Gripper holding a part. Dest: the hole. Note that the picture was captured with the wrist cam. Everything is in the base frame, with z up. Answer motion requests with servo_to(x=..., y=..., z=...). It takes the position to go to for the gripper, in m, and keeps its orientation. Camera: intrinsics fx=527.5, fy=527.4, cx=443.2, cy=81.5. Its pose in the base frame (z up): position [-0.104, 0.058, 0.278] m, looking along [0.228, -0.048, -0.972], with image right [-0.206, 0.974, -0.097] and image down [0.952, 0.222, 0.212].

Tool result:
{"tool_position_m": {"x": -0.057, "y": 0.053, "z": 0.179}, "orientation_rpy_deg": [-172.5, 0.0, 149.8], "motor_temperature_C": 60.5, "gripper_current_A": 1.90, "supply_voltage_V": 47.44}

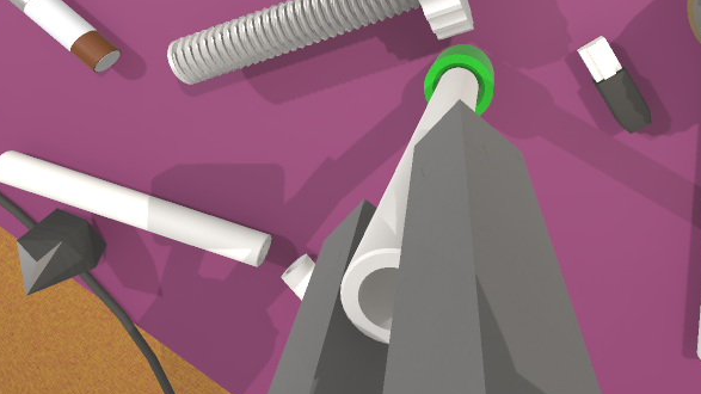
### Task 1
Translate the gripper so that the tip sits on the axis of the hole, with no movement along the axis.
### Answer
servo_to(x=-0.056, y=0.053, z=0.179)
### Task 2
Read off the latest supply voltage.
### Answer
47.44 V
